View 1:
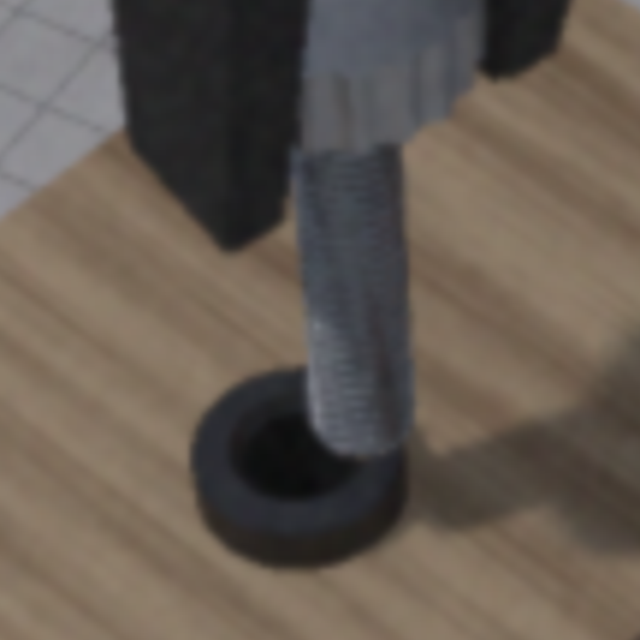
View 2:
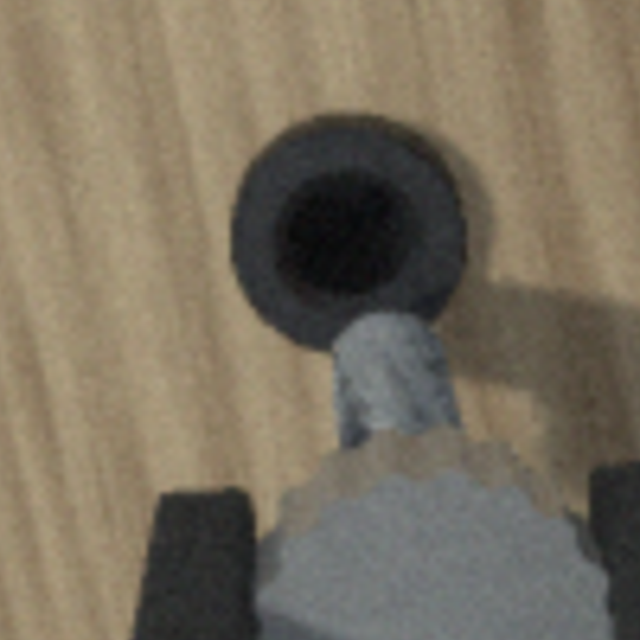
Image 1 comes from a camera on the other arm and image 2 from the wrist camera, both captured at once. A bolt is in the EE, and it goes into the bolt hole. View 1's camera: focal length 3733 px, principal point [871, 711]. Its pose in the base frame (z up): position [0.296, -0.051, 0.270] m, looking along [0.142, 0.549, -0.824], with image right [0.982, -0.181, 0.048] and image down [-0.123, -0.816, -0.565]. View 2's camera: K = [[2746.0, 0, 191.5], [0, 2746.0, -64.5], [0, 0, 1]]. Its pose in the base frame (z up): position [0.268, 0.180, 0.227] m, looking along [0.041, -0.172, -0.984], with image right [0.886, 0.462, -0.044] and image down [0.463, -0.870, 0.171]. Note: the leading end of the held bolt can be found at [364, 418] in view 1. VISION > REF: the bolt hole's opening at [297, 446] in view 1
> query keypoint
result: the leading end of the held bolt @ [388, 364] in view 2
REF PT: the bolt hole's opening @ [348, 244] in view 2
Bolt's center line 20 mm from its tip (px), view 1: [352, 237]
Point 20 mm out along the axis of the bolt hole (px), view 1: [276, 275]
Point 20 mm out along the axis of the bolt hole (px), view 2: [352, 333]
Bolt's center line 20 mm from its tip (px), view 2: [405, 470]
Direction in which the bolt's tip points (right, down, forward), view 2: [0.02, -0.17, 0.99]
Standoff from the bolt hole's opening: 7.7 mm
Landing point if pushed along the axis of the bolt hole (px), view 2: [385, 328]
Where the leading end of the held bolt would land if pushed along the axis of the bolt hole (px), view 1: [370, 482]
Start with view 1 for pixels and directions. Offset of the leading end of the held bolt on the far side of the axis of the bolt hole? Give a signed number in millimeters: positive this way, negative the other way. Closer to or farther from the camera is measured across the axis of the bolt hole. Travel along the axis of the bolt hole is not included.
-4.2
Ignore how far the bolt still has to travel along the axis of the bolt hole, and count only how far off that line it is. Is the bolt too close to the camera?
Yes.
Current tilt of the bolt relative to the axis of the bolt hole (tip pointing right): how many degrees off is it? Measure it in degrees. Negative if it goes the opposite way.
-1.3
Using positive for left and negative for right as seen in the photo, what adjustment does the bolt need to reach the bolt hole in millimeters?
+5.3 mm
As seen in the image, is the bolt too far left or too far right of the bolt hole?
Too far right
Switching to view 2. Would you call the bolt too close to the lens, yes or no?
No
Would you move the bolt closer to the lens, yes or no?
Yes
